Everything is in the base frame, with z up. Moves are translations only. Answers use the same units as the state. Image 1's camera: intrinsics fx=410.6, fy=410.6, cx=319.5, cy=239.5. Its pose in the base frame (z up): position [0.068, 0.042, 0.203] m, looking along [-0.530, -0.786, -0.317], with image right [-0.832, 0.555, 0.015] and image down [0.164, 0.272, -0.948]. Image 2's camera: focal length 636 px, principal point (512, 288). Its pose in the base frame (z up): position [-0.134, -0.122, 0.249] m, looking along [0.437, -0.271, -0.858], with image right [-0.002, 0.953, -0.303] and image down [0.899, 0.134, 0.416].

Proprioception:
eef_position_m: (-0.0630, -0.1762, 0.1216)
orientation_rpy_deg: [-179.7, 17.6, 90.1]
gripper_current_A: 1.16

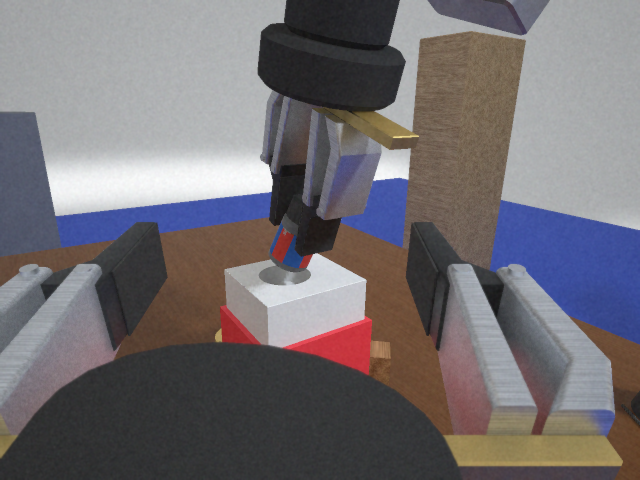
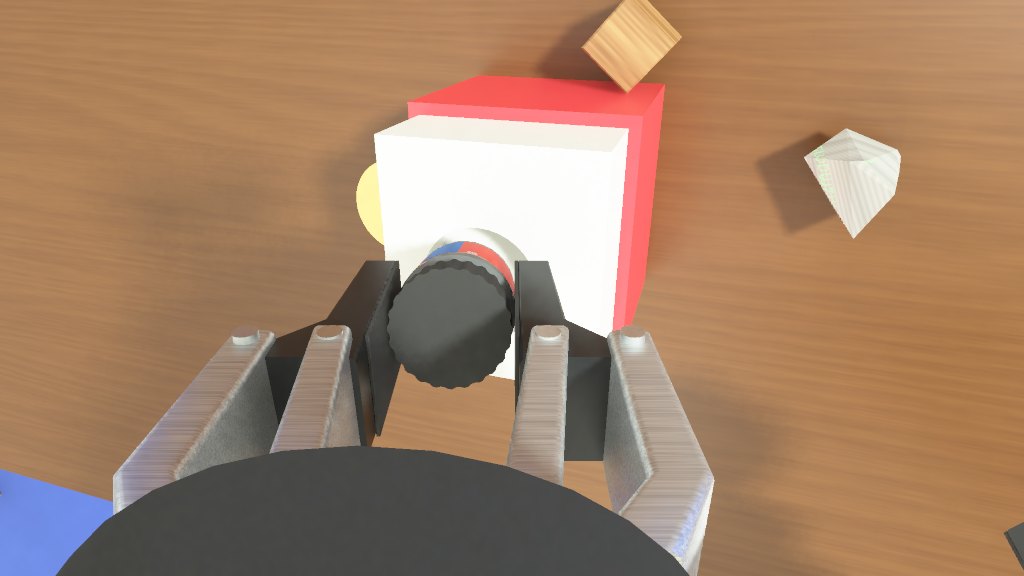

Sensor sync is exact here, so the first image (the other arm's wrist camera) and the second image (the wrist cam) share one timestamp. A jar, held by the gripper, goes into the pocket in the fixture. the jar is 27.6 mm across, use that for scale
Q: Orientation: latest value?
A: [-179.7, 17.6, 90.1]
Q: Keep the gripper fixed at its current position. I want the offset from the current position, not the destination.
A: (0.0000, 0.0000, 0.0000)
